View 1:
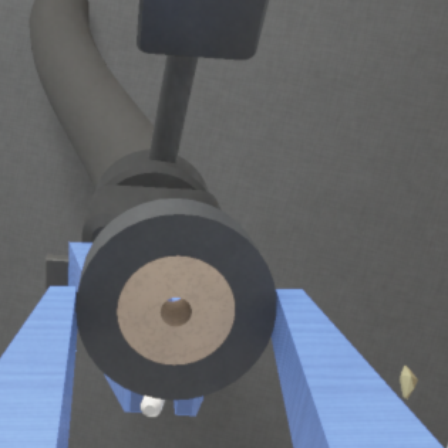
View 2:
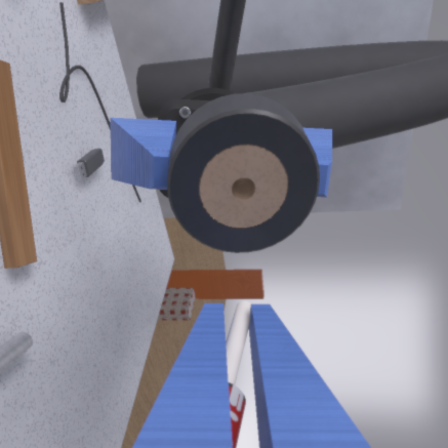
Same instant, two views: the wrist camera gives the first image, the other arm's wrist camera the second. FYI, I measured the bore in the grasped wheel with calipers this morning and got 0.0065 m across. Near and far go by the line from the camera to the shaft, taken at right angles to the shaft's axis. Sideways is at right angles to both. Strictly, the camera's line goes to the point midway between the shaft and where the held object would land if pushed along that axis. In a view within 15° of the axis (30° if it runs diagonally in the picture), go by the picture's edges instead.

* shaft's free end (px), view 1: [149, 410]
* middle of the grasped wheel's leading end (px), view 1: [171, 287]
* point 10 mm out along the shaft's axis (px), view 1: [141, 430]
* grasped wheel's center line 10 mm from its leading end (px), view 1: [174, 303]
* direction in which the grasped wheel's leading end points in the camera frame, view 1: [0.01, -0.36, 0.93]
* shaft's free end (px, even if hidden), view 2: [245, 305]
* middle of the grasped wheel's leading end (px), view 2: [243, 189]
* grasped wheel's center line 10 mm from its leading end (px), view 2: [240, 174]
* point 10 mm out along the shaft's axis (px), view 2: [250, 287]
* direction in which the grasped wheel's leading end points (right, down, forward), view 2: [0.02, 0.61, -0.79]
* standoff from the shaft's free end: 5.0 mm
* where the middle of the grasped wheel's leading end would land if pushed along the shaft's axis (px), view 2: [240, 196]
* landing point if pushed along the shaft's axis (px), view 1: [175, 280]
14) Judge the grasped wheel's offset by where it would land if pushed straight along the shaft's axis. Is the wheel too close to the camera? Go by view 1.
Yes.
